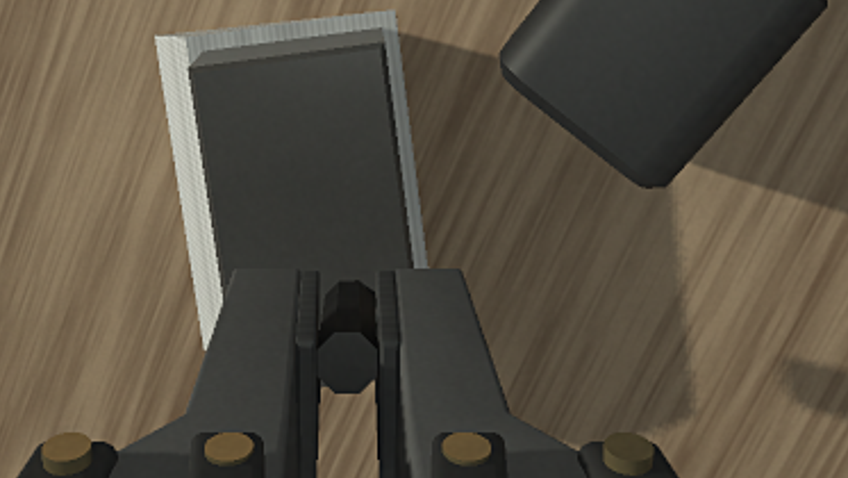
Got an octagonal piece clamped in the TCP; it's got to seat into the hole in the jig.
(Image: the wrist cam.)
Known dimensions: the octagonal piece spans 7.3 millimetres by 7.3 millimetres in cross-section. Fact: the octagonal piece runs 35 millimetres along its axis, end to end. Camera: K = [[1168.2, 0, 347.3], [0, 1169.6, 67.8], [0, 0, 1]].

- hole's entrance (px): (352, 304)
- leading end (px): (349, 305)
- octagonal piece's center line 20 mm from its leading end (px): (348, 335)
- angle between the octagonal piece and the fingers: 16.9°
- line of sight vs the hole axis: 19.6°
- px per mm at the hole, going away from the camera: 6.1
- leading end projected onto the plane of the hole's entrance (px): (349, 284)
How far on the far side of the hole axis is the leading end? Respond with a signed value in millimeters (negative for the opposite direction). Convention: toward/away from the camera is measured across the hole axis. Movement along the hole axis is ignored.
-3.3
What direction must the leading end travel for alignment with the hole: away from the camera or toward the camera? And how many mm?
away, 3.3 mm
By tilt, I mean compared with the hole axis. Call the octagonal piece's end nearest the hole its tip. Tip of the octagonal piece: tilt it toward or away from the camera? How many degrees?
Toward, 8.6°
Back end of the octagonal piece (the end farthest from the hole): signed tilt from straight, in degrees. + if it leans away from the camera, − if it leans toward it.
-8.6°
